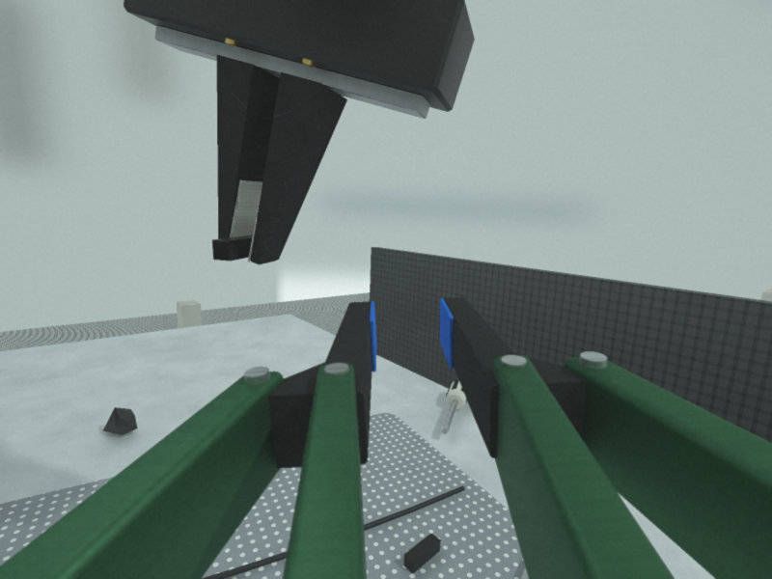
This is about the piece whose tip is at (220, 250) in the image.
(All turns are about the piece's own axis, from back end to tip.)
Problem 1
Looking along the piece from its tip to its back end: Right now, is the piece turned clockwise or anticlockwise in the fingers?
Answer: anticlockwise
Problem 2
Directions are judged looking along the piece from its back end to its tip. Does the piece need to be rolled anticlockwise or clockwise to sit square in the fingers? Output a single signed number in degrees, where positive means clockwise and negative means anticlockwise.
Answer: -16
